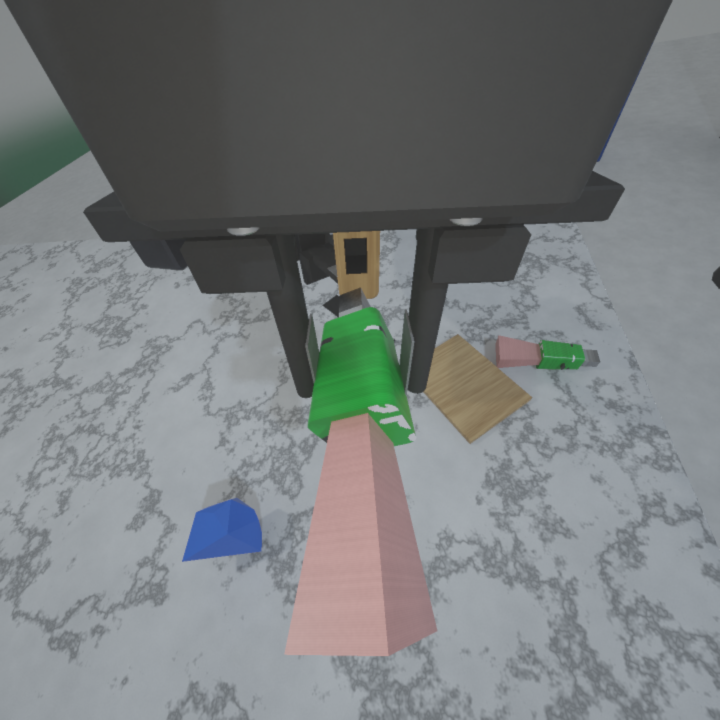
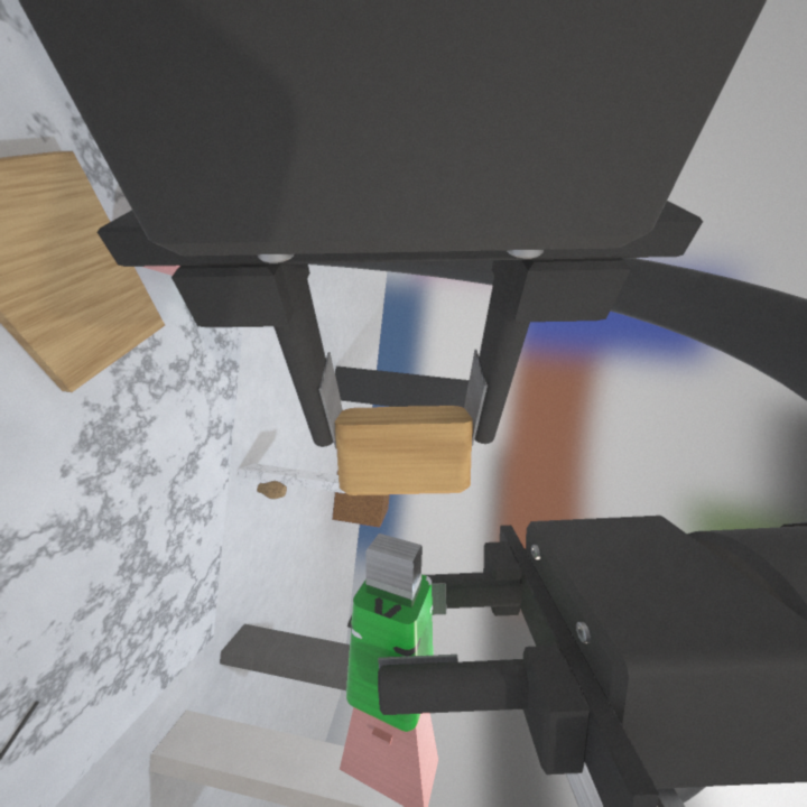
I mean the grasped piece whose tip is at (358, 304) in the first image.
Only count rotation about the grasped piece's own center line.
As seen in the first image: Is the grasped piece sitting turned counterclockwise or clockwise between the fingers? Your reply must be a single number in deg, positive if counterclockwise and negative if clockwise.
21
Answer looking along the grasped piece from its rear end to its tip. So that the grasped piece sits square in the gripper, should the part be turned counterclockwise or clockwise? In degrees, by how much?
clockwise, 21°
